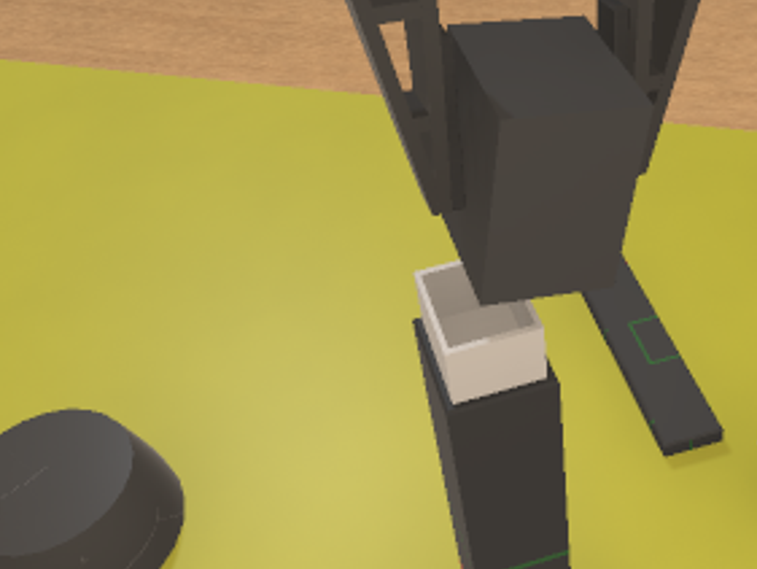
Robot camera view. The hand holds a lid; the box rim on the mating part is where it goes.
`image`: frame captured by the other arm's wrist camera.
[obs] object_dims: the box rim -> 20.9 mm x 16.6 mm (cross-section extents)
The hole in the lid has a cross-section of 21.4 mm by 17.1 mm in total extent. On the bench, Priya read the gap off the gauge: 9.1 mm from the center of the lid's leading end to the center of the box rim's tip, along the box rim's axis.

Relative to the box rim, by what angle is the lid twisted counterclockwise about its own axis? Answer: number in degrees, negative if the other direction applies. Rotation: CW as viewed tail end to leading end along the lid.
0
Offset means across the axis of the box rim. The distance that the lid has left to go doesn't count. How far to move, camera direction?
1.8 mm toward the camera.
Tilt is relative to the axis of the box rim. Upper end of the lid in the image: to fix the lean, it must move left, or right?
left
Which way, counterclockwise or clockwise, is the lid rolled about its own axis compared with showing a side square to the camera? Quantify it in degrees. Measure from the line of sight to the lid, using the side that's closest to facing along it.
counterclockwise, 23°
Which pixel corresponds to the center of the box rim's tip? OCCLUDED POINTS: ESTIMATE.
(476, 298)
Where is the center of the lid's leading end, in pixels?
(521, 245)
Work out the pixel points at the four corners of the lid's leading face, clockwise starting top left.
(436, 204), (556, 190), (613, 288), (480, 308)
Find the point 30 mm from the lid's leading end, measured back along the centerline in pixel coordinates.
(543, 81)
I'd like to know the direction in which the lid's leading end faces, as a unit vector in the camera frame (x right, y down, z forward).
[-0.08, 0.74, 0.67]
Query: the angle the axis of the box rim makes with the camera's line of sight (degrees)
46°
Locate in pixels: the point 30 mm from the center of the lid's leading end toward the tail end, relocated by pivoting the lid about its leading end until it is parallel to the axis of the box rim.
(507, 85)
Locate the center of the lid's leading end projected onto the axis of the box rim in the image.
(470, 258)
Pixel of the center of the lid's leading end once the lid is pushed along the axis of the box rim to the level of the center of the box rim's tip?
(524, 286)
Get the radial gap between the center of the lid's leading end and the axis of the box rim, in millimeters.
8.5 mm
